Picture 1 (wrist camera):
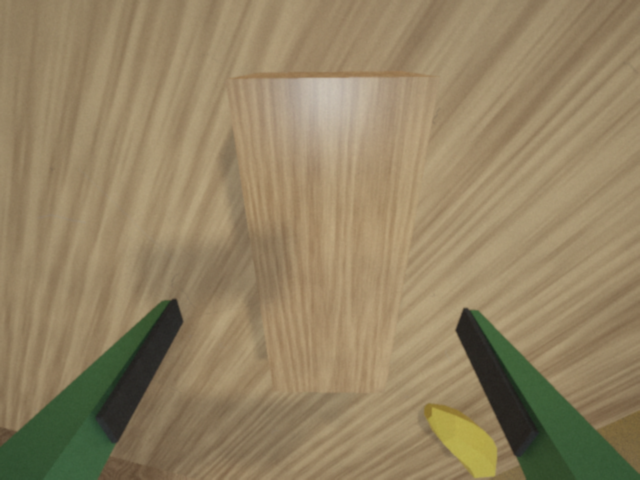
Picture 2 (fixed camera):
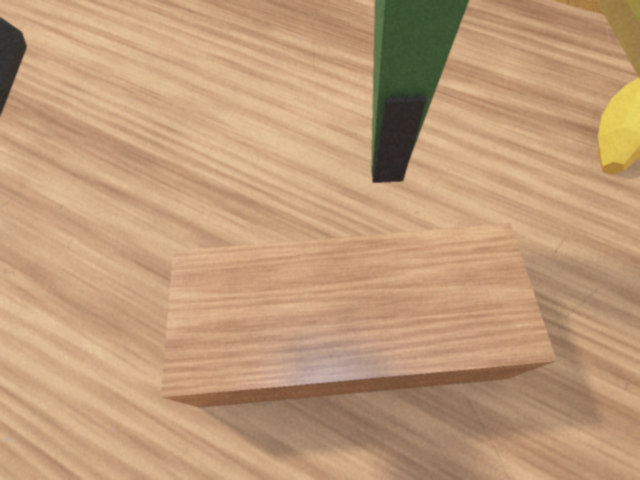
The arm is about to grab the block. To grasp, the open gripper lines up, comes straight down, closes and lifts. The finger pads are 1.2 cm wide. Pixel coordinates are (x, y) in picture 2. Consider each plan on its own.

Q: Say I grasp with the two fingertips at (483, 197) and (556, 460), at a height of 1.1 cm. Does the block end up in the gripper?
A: No

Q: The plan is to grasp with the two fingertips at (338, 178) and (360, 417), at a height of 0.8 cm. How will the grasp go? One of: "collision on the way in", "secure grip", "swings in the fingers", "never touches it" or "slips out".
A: secure grip
